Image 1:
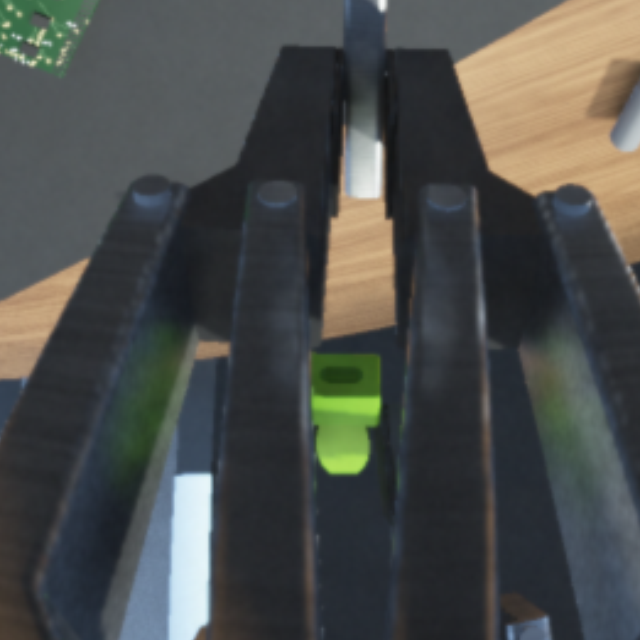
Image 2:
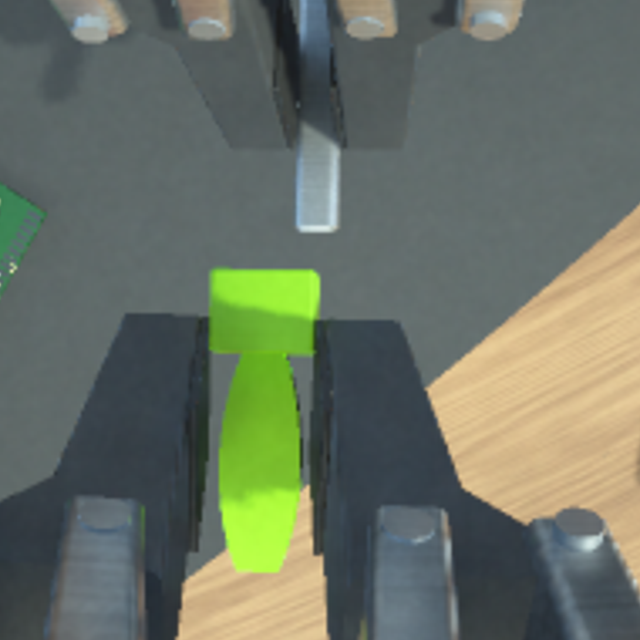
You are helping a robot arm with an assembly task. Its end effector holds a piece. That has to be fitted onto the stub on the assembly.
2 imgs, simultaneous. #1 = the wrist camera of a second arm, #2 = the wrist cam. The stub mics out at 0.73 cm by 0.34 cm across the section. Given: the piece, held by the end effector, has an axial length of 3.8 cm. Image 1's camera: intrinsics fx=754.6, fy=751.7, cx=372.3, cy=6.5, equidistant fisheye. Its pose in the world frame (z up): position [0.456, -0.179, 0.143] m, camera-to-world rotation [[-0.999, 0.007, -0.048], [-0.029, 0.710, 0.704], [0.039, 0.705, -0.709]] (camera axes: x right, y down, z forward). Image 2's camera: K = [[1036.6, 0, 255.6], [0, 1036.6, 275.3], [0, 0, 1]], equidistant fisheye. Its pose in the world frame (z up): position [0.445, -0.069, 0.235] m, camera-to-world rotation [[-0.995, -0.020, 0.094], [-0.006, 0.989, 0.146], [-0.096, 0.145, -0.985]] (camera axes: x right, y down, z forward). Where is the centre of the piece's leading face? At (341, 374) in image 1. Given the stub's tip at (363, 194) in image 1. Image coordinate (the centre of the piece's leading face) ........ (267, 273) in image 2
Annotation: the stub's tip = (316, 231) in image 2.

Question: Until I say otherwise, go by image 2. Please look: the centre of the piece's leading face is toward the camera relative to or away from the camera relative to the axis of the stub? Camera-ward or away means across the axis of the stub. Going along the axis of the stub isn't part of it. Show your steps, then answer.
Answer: Image 2: leading end at (267, 273), stub at (316, 231)
Image 1: leading end at (341, 374), stub at (363, 194)
Let g be the gap along the axis, d the offset away from image 2's camera, and s the offset to the right in image 2
s ≈ -6.9 mm
In image 2 it looks 5.6 mm out along the axis: 0.98 g + 0.18 d = 5.6
In image 1 it looks 32.3 mm out along the axis: 0.73 g - 0.68 d - 0.07 s = 32.3
Solving: g = 12.0 mm, d = -34.0 mm
Final answer: toward
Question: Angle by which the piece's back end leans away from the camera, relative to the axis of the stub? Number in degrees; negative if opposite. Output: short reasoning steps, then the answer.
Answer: If it were straight, the piece would be seen about 82° from end-on
It's seen about 82° from end-on
Its back end leans 82 - 82 = 0°
Final answer: 0
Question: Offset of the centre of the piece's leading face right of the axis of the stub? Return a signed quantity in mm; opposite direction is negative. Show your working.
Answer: Leading end at (267, 273), stub at (316, 231)
Gap along the axis ≈ 11.8 mm
Pushed straight on, it lands at (269, 184)
Its miss has a component of 46.7 px left
Scale that way ≈ 6.77 px/mm
Offset = 46.7 / 6.77 = 6.9 mm
Final answer: -6.9
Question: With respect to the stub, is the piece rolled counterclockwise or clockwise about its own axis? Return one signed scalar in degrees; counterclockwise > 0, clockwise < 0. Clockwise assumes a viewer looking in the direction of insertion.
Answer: -4
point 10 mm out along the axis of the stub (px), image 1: (362, 229)
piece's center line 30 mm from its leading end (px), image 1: (343, 451)
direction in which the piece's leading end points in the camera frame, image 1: [0.02, -0.88, -0.48]
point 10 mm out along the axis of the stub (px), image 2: (314, 292)
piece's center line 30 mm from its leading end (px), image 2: (259, 506)
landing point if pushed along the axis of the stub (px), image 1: (340, 336)
